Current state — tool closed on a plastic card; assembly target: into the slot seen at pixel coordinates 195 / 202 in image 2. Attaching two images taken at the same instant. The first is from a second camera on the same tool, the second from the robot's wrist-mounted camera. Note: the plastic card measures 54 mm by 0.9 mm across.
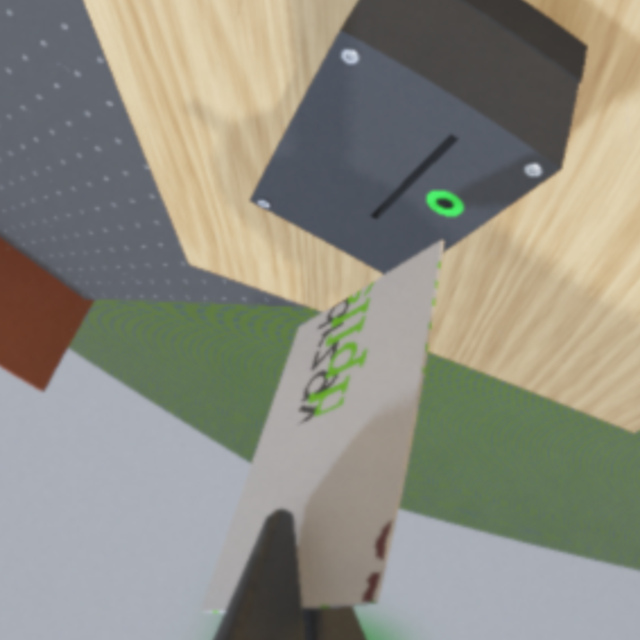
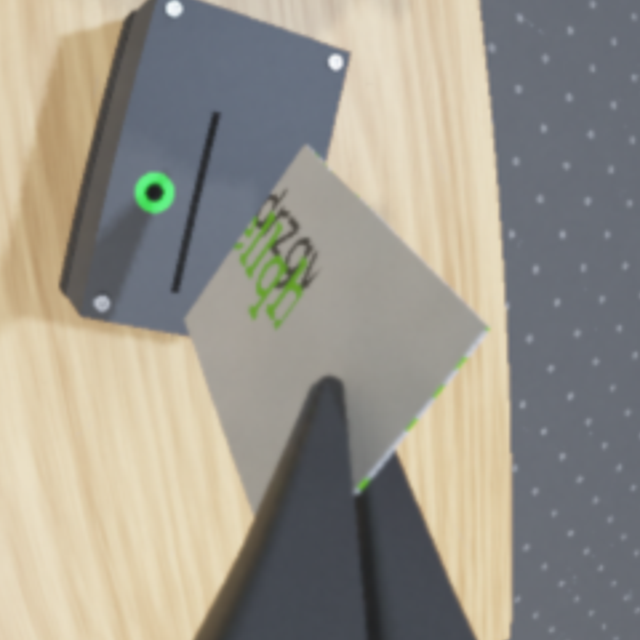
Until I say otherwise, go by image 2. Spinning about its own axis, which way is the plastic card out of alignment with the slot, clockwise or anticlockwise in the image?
It's out clockwise.
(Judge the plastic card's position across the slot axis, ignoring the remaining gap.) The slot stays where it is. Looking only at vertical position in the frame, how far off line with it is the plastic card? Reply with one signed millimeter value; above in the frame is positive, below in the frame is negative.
-5.7 mm
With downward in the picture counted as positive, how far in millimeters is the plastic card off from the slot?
+5.7 mm
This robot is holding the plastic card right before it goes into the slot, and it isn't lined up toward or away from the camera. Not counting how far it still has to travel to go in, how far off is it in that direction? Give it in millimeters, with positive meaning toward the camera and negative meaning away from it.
-1.5 mm
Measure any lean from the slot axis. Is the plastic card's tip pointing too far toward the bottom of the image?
No
